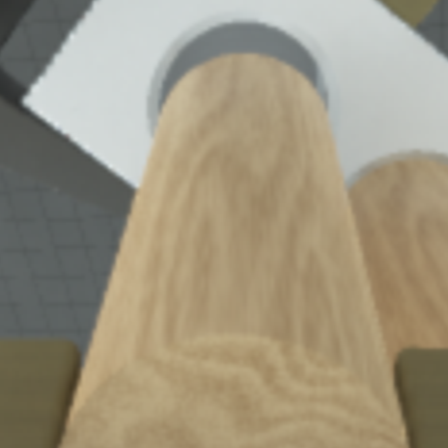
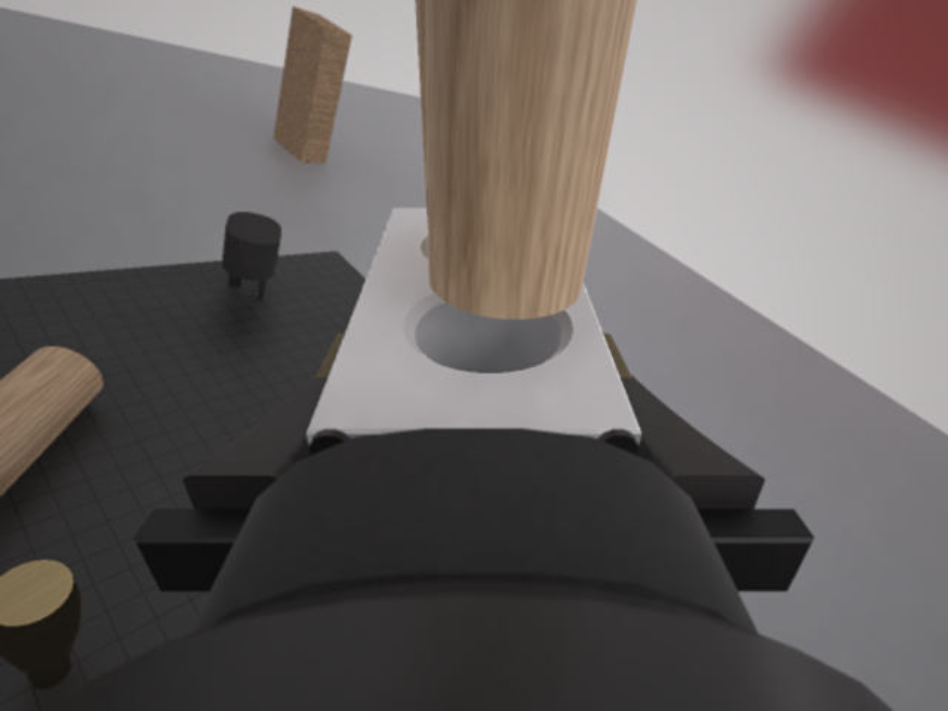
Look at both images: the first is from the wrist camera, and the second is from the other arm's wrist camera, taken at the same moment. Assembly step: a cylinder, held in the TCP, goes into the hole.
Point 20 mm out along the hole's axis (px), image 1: (247, 132)
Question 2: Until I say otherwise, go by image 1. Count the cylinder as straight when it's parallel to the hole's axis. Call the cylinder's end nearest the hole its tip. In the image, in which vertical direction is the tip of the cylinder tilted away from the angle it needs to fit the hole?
Up
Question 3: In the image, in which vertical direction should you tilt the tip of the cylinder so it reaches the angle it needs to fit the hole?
Down
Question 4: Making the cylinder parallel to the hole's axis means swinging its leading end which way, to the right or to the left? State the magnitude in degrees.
Left, 2°
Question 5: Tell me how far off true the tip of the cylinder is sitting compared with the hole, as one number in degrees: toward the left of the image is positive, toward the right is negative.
-2°
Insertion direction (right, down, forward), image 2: [0.00, 0.82, 0.58]
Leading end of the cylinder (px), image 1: (243, 142)
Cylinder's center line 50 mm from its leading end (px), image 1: (241, 227)
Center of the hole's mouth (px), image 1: (244, 110)
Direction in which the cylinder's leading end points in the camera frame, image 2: [-0.04, 0.81, 0.58]
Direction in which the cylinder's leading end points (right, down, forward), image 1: [0.03, -0.43, 0.90]
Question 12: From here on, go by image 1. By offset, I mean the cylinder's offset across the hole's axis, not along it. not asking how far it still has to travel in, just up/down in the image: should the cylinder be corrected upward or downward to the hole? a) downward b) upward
b
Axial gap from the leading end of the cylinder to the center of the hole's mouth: 8 mm
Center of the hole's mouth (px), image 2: (488, 322)
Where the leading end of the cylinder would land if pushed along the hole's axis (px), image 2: (503, 316)
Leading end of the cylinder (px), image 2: (504, 279)
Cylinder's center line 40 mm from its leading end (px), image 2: (526, 35)
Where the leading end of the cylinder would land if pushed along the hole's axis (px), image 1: (242, 132)
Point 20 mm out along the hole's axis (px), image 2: (489, 226)
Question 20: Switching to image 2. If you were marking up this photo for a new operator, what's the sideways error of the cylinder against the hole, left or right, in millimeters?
Right, 3 mm
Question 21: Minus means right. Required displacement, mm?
3 mm
